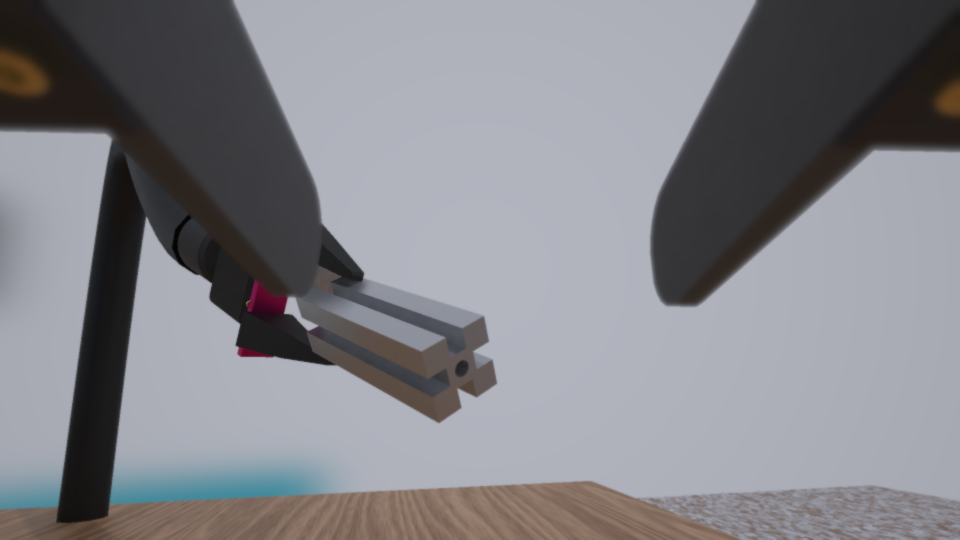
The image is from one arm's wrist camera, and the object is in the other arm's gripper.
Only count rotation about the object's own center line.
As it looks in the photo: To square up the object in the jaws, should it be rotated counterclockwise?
no
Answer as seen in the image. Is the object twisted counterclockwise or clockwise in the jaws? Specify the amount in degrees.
29° counterclockwise
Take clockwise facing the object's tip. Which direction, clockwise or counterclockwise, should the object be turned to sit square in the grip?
clockwise
